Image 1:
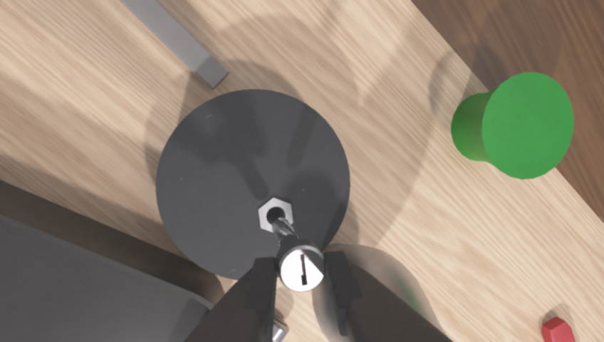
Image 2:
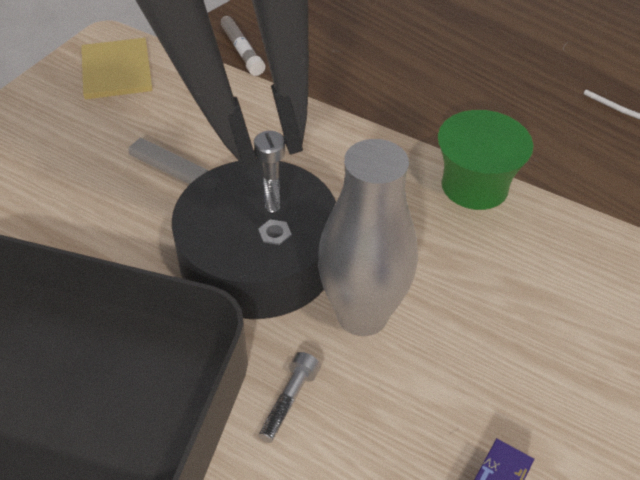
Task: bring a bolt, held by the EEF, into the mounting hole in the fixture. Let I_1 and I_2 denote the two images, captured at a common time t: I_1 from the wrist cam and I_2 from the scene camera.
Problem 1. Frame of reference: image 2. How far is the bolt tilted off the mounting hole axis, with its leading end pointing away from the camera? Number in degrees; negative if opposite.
2.3
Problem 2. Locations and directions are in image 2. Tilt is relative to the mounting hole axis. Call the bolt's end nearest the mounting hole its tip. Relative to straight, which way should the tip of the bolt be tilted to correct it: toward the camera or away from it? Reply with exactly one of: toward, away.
toward
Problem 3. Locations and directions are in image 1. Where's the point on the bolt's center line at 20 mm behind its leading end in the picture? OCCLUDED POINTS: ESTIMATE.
(288, 240)
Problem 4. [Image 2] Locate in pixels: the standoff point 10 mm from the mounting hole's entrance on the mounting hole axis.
(274, 218)
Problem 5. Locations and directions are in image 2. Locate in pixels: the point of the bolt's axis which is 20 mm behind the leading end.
(271, 180)
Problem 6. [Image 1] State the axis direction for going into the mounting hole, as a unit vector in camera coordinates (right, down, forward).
[-0.20, -0.10, 0.97]
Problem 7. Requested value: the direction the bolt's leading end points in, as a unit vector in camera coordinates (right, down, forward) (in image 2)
[-0.02, 0.62, 0.78]
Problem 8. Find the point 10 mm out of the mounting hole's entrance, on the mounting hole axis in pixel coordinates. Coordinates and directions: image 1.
(278, 220)
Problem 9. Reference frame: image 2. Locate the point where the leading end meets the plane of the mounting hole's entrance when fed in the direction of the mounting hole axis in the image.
(273, 231)
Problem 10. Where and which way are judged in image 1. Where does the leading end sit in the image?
(280, 226)
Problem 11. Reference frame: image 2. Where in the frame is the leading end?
(272, 206)
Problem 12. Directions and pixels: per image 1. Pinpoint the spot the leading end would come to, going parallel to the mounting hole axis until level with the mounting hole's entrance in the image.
(274, 216)
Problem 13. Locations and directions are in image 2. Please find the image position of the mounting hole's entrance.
(274, 231)
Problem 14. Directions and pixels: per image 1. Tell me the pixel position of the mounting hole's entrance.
(275, 216)
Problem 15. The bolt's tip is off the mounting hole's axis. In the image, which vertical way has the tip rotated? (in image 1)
Up
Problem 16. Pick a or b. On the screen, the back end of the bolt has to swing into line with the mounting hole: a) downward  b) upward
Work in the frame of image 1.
b
